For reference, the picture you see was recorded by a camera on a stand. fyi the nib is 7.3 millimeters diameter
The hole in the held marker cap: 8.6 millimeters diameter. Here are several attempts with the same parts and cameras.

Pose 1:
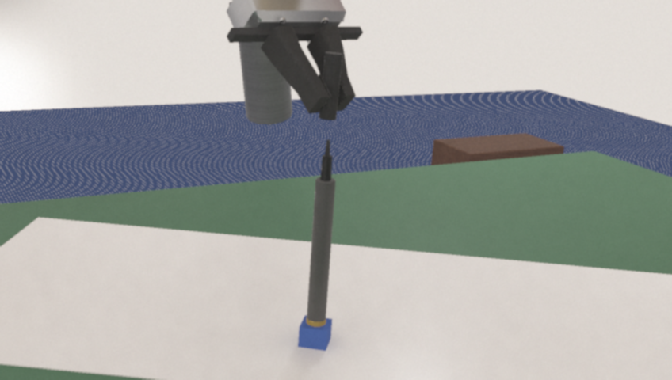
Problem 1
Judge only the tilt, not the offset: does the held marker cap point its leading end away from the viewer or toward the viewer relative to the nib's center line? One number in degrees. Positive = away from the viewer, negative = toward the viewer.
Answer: -2
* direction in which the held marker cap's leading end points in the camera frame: [-0.10, 0.96, 0.26]

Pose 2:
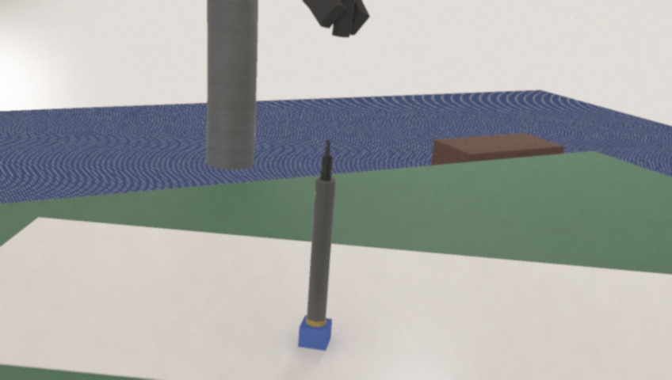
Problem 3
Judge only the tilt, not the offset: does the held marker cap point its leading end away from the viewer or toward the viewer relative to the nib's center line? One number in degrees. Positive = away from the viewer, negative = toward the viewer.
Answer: -1
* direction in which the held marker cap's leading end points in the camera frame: [-0.14, 0.95, 0.27]

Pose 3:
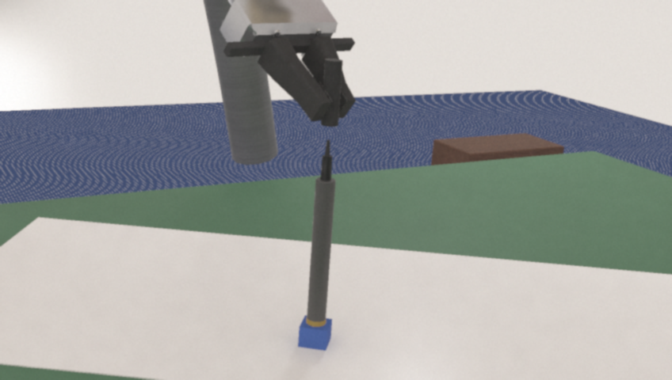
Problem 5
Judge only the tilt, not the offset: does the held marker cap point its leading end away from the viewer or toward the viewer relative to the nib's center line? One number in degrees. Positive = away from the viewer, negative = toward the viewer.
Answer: 0
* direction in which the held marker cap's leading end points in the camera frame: [-0.07, 0.95, 0.29]
